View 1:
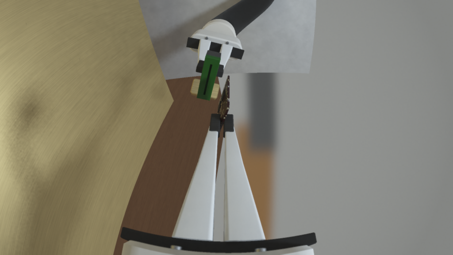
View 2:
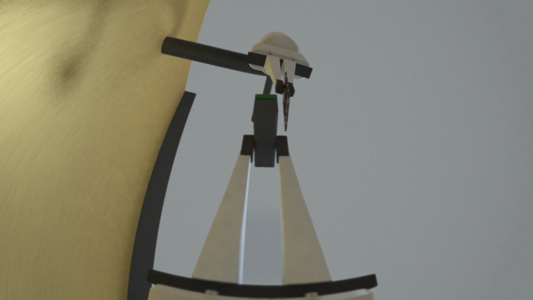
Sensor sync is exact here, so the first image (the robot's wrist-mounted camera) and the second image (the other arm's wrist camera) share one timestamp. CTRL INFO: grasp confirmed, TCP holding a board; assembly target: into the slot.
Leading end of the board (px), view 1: (223, 90)
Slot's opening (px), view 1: (207, 80)
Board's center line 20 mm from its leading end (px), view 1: (223, 103)
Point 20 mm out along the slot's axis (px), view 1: (205, 90)
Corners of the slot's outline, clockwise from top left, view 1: (210, 64), (212, 64), (205, 94), (203, 94)
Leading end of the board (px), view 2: (287, 114)
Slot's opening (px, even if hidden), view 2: (265, 123)
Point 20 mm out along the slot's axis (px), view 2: (265, 109)
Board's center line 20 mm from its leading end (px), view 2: (286, 101)
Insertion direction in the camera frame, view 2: [-0.01, 0.67, -0.75]
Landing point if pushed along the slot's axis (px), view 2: (288, 122)
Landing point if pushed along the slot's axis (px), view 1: (223, 85)
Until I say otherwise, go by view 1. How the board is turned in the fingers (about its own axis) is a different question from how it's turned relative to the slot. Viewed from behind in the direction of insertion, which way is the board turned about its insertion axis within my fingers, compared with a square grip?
Clockwise
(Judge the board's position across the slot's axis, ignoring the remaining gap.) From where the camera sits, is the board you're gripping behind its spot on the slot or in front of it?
Behind
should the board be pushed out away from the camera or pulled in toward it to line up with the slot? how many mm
pulled in toward the camera, 3.2 mm
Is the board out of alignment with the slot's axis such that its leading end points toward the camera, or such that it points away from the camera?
Toward
